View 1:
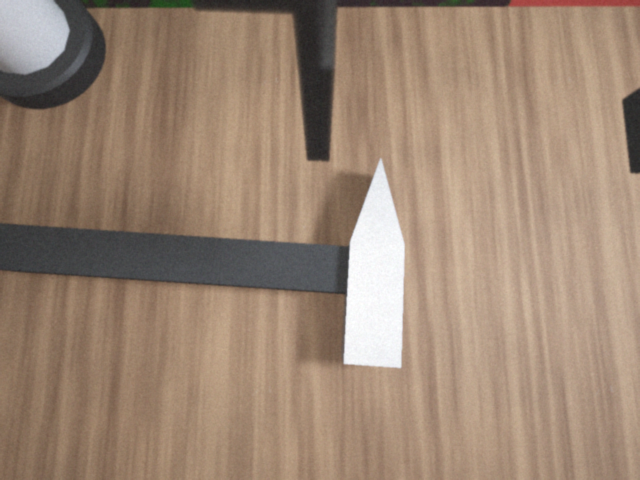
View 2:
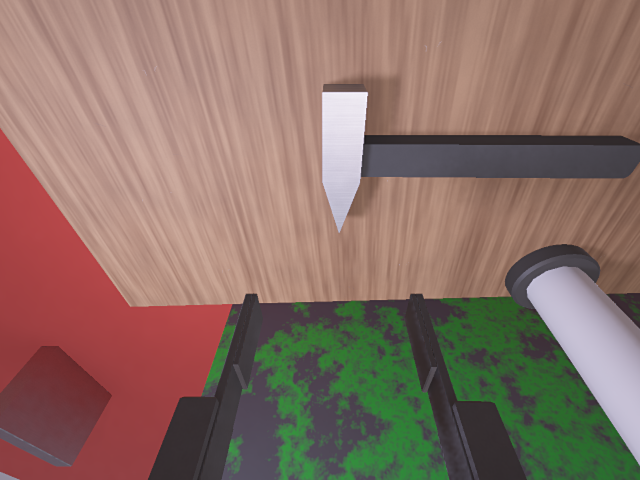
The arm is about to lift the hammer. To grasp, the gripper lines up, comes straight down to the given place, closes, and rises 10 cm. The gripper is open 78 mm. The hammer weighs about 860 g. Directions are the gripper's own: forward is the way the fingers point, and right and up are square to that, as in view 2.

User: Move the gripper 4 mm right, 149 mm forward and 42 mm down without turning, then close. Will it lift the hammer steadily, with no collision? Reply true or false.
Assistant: false

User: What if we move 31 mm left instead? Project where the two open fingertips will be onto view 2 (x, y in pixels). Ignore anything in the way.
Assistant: [204, 305] and [348, 306]

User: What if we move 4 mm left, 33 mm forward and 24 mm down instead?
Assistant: [269, 289] and [385, 289]

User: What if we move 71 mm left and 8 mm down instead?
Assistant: [138, 314] and [275, 315]

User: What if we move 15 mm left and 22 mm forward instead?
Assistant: [243, 277] and [374, 276]

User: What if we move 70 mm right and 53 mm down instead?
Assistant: [382, 360] and [508, 361]

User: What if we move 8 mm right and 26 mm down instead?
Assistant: [280, 334] and [414, 335]

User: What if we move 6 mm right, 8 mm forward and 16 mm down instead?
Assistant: [277, 313] and [410, 314]

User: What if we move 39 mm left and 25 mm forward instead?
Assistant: [205, 273] and [332, 273]
